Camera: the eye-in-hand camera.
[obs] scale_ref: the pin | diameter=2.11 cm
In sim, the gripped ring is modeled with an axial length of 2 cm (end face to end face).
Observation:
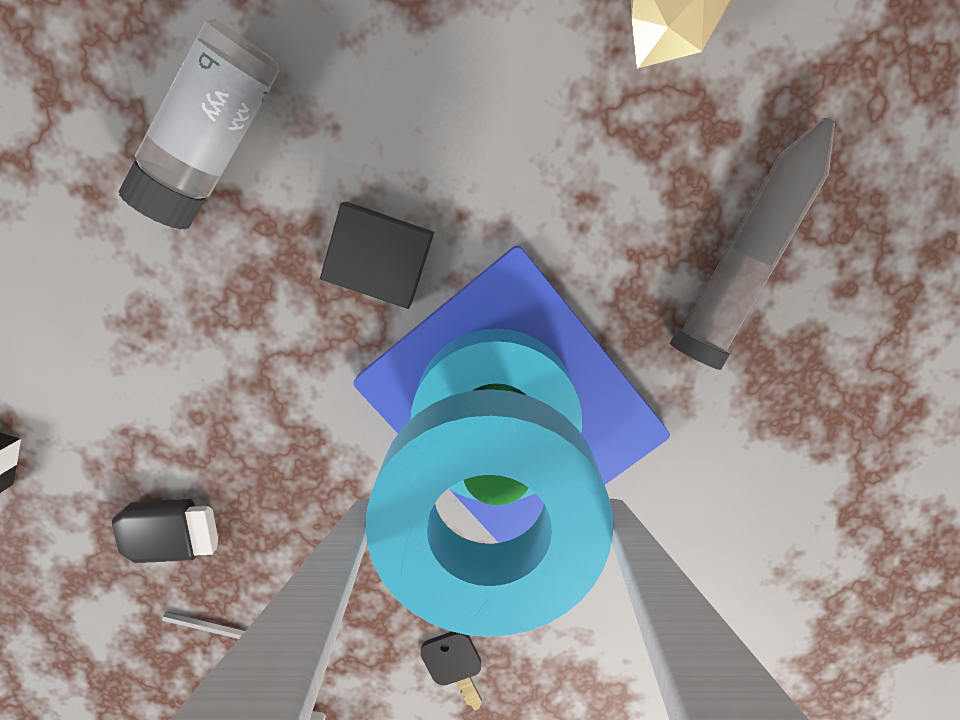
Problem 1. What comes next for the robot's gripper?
It's lined up and straight, so slide it straight on.

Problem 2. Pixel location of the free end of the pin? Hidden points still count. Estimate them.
[497, 473]

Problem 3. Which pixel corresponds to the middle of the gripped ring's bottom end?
[489, 494]

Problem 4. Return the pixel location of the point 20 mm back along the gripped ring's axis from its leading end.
[489, 531]

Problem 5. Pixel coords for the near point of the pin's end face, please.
[497, 441]

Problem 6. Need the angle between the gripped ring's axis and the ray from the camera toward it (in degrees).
28°

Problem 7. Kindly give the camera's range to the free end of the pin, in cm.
19.9 cm

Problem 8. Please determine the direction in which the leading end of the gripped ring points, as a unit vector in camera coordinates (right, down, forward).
[0.00, -0.27, 0.96]

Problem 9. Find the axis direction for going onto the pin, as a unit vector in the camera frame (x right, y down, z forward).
[0.00, -0.27, 0.96]

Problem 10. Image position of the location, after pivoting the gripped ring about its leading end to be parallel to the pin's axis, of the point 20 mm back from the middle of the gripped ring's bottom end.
[489, 531]

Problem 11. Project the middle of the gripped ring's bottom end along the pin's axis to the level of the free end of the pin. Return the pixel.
[489, 472]
